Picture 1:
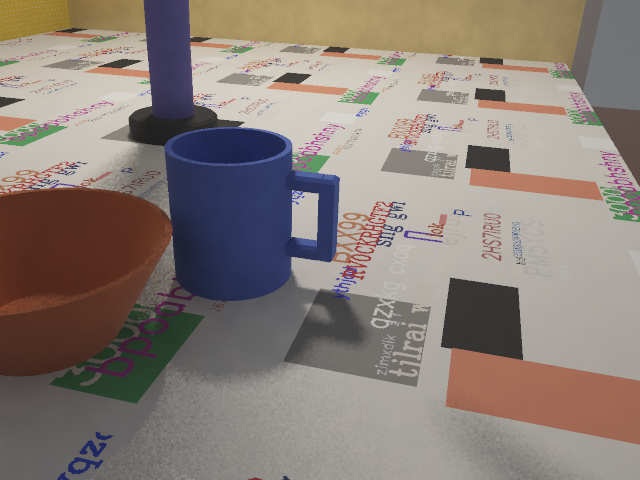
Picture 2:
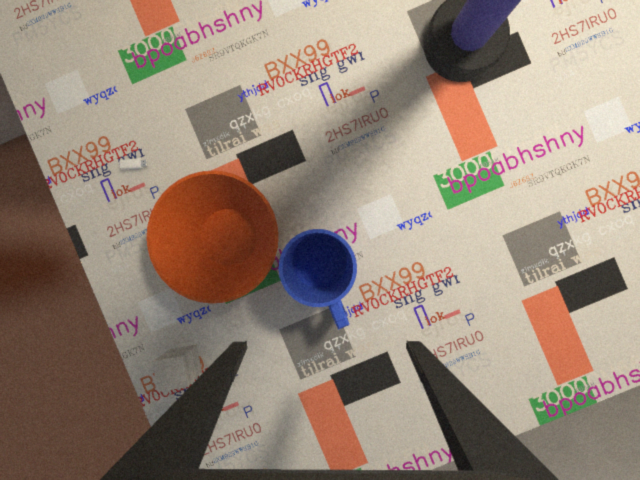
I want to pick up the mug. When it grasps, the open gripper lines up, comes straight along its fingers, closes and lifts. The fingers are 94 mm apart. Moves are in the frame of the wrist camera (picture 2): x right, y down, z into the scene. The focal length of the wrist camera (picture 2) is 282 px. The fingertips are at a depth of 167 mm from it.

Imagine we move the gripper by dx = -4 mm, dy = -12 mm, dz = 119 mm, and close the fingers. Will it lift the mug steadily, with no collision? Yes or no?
Yes

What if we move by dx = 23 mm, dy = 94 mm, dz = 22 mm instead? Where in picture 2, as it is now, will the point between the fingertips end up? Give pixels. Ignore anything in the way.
(360, 472)

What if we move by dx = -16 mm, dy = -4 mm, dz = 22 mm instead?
(301, 325)

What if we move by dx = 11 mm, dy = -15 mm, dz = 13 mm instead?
(342, 313)

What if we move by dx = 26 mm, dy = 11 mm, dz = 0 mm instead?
(369, 362)
